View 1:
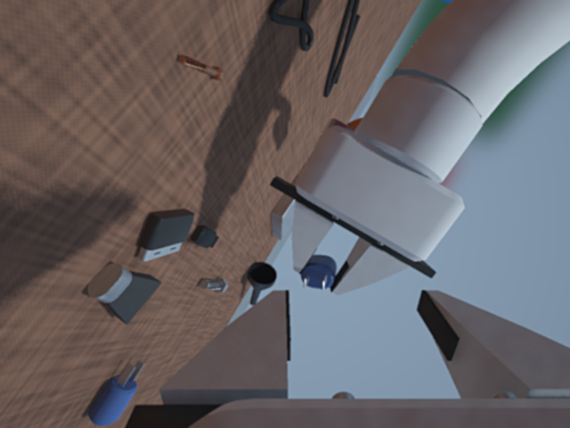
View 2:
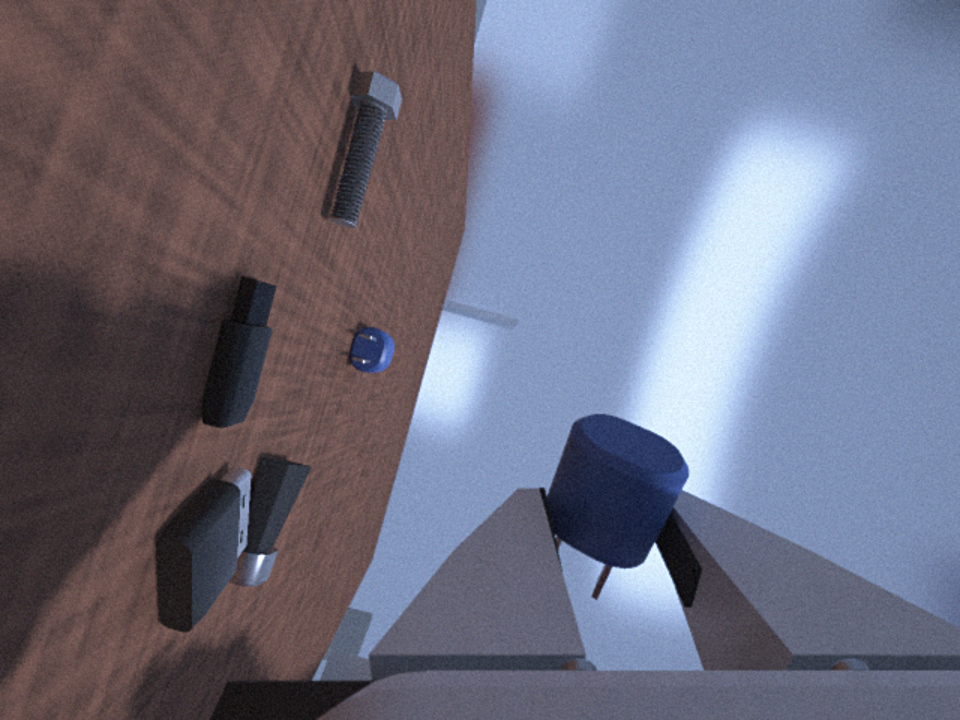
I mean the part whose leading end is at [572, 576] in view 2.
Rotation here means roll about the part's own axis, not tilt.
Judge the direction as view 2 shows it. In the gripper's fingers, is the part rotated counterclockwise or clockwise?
Clockwise
